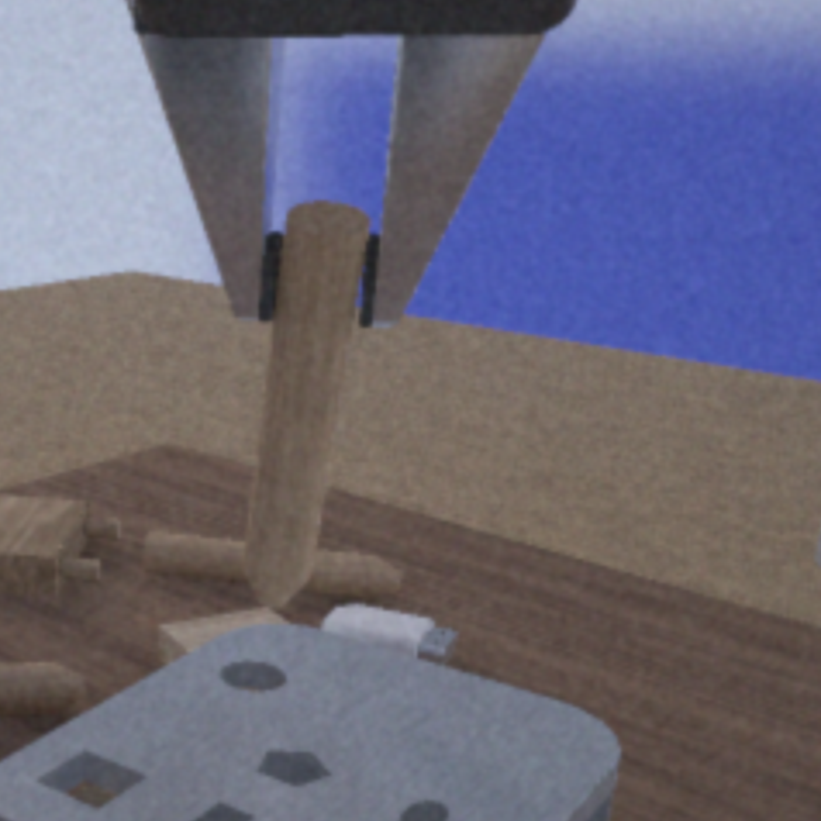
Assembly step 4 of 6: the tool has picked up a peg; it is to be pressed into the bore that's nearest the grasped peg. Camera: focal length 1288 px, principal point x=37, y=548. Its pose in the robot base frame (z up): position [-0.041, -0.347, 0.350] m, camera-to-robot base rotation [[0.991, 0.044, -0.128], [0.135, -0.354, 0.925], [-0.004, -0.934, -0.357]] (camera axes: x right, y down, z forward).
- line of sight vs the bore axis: 64°
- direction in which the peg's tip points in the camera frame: [0.00, 0.78, 0.63]
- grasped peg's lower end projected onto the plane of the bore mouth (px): x=268, y=668
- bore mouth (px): x=252, y=675
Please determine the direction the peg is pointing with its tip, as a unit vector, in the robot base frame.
[-0.04, 0.30, -0.95]
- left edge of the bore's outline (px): x=218, y=673
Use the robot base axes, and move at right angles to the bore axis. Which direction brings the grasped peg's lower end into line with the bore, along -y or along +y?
-y
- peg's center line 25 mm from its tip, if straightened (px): x=279, y=493
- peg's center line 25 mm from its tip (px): x=285, y=510
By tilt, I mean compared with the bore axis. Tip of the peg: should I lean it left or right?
Right.
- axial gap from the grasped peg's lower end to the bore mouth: 17.3 mm
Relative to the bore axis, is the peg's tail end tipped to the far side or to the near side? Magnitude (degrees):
18° to the near side
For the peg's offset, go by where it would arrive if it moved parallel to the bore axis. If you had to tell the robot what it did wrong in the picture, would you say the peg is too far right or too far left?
I'd say it's too far right.
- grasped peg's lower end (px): x=272, y=599
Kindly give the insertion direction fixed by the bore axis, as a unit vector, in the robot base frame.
[0.00, 0.00, -1.00]
